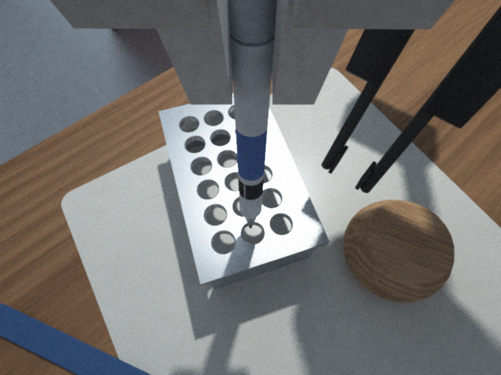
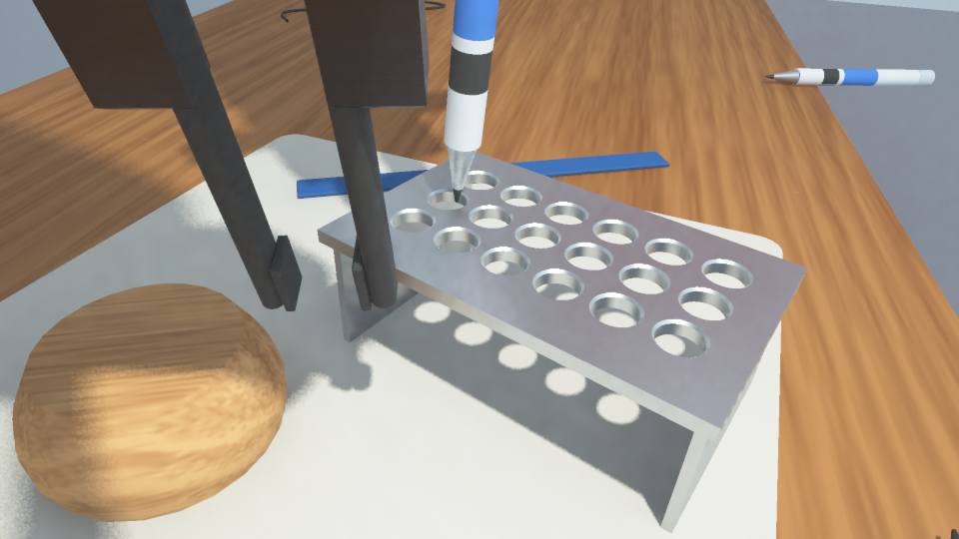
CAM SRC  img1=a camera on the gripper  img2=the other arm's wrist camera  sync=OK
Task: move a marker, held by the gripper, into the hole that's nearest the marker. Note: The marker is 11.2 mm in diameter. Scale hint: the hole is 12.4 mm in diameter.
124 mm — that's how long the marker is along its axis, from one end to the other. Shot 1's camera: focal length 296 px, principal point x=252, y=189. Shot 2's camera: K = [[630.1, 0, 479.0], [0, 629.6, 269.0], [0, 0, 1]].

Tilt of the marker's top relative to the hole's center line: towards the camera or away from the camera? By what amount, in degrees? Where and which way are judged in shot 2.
Towards, 6 deg
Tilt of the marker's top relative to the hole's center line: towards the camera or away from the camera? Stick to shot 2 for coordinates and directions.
Towards
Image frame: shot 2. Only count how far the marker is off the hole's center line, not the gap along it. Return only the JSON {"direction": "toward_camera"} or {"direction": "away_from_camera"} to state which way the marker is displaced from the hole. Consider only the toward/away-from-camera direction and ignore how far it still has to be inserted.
{"direction": "toward_camera"}
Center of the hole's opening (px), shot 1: x=252, y=232
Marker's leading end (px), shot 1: x=250, y=227
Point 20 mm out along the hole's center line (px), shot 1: x=253, y=220
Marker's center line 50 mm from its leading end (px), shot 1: x=251, y=176
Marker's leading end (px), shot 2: x=456, y=201
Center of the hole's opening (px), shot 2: x=447, y=199
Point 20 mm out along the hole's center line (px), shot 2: x=448, y=141
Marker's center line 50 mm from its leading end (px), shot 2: x=471, y=50
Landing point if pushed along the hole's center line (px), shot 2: x=456, y=201
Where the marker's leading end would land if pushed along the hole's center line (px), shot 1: x=250, y=227
